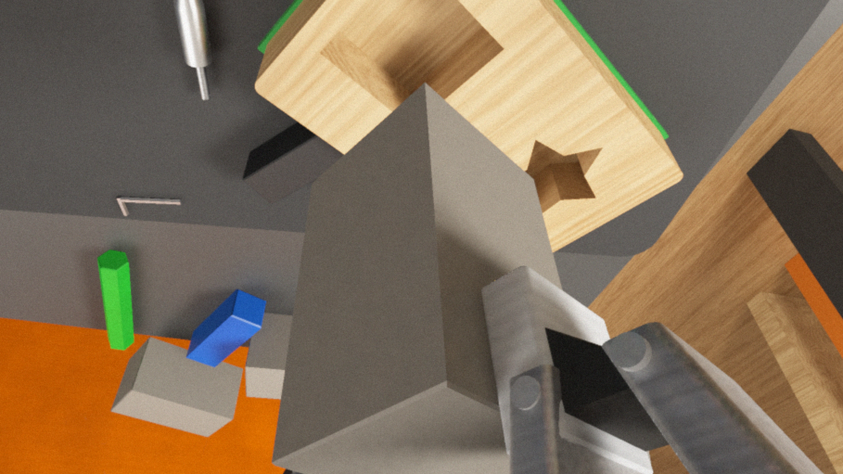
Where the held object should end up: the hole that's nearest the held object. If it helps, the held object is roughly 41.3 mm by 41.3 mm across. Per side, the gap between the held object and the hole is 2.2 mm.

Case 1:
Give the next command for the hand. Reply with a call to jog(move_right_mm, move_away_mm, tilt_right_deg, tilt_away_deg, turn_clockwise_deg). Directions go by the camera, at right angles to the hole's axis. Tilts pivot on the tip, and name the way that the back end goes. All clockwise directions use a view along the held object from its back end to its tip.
jog(-1.1, 0.6, 0, 0, 0)
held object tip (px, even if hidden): (422, 179)
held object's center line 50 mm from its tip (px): (431, 343)
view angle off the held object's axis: 41 deg
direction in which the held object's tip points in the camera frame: [-0.01, -0.75, 0.66]
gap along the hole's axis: 68.5 mm
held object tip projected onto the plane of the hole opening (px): (415, 49)
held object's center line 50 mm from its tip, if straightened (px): (432, 343)
